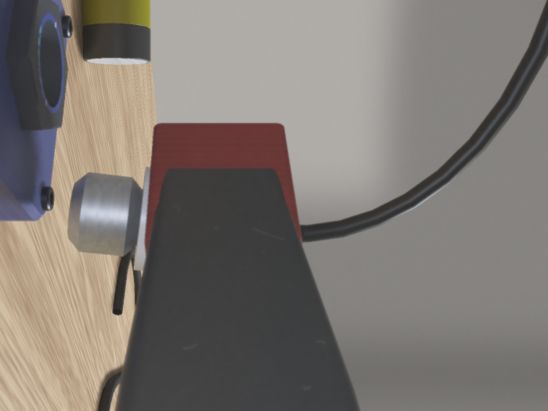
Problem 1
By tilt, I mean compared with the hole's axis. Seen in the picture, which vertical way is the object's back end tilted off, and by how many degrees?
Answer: Down, 6.9°
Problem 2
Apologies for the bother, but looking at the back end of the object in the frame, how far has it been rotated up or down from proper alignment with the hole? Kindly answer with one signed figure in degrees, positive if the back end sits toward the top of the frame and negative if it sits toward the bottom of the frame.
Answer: -6.9°
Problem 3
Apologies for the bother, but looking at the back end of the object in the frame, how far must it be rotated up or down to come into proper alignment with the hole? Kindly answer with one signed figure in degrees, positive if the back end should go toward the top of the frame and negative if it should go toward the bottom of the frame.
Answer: +6.9°
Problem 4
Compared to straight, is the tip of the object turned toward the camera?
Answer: Yes
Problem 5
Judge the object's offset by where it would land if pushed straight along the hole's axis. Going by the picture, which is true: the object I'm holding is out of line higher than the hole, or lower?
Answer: lower
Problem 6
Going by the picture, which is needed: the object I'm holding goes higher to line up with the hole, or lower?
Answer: higher
